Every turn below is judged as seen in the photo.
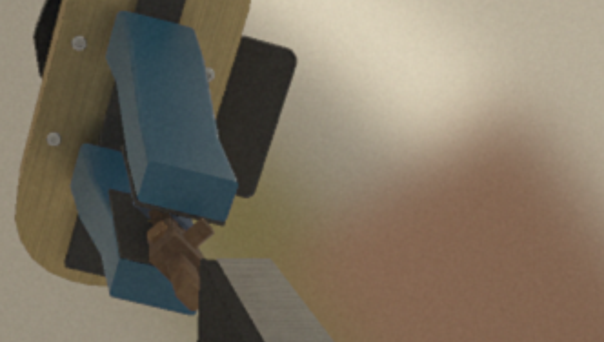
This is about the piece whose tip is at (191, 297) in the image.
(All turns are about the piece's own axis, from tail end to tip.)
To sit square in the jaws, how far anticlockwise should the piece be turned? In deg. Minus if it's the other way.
32
